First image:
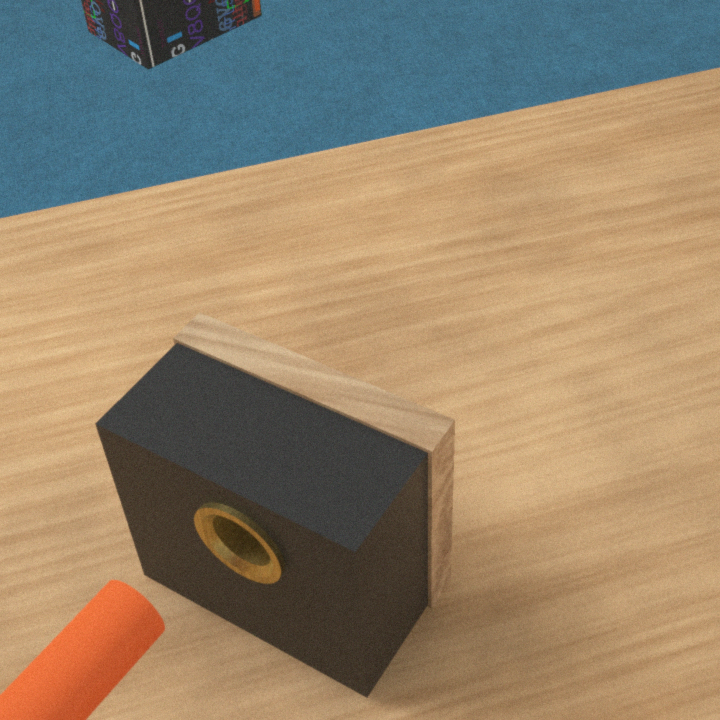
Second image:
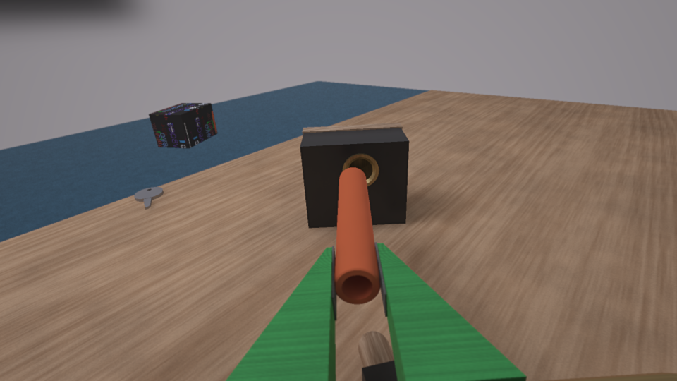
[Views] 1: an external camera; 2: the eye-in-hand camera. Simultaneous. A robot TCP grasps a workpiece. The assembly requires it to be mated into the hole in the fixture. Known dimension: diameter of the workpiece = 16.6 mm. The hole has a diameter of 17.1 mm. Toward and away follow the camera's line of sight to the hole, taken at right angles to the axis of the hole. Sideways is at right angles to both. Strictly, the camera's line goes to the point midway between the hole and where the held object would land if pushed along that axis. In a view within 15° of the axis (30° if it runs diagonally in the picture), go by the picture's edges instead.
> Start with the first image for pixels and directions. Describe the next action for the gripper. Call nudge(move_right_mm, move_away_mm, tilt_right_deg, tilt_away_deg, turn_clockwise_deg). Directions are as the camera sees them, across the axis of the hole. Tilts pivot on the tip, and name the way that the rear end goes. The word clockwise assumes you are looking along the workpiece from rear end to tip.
nudge(8.9, 2.4, 2, 0, 0)
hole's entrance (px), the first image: (236, 546)
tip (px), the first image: (136, 606)
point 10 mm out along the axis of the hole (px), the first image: (211, 577)
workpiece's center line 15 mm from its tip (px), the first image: (89, 657)
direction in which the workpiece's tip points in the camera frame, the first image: [0.55, -0.60, 0.58]
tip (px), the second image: (352, 179)
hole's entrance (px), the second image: (360, 171)
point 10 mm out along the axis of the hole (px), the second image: (361, 177)
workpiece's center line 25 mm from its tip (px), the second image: (353, 197)
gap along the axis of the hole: 28 mm
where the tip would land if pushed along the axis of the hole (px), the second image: (350, 163)
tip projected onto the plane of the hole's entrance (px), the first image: (210, 519)
